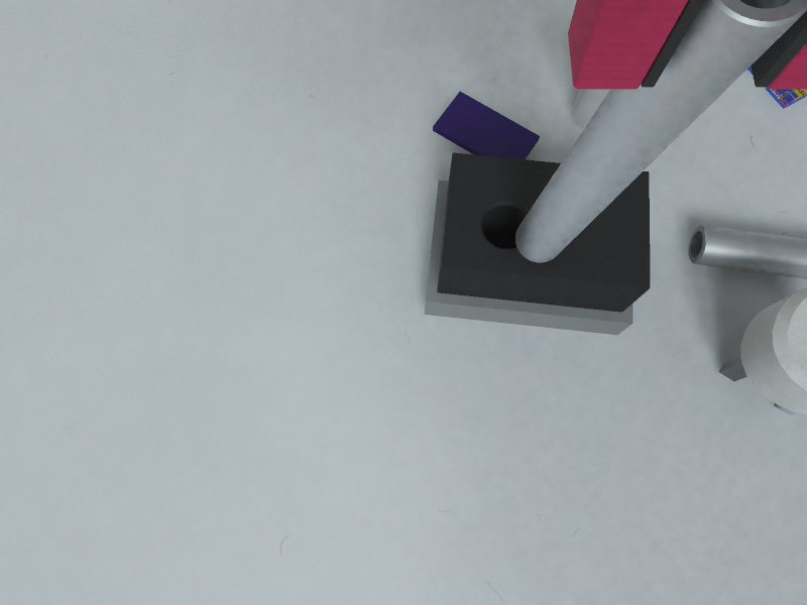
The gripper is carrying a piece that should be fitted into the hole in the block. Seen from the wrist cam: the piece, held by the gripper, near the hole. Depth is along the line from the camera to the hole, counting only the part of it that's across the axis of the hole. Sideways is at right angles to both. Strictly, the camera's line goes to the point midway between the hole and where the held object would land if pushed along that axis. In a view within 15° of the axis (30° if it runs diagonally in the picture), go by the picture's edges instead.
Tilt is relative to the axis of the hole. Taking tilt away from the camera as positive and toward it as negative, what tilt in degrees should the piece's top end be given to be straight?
+6.0°
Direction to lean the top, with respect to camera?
Away from the camera.
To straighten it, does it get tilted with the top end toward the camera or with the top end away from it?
Top away
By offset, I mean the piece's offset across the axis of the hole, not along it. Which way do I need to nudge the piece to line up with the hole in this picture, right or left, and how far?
Left, 11.2 mm
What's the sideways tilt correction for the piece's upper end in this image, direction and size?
Left, 4.1°
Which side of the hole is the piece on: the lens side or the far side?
the lens side
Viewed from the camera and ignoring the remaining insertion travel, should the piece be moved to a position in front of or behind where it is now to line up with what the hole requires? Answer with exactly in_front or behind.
behind
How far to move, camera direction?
3.1 mm away from the camera.
